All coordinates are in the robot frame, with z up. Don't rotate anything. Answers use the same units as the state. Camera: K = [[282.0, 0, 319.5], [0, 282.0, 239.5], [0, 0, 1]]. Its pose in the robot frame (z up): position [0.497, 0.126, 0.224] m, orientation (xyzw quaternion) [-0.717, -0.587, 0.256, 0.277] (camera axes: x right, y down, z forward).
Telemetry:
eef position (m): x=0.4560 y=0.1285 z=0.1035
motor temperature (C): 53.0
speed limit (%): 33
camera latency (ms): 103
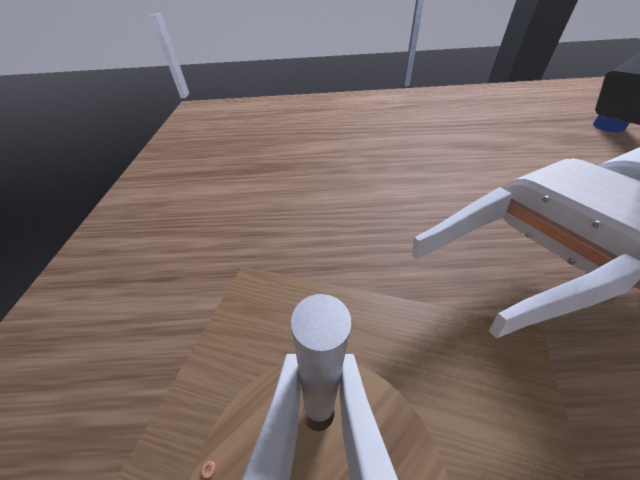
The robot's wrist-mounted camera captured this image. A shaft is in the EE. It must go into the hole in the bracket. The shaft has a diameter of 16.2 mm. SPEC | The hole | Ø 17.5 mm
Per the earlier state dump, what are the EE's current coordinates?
x=0.4560 y=0.1285 z=0.1035
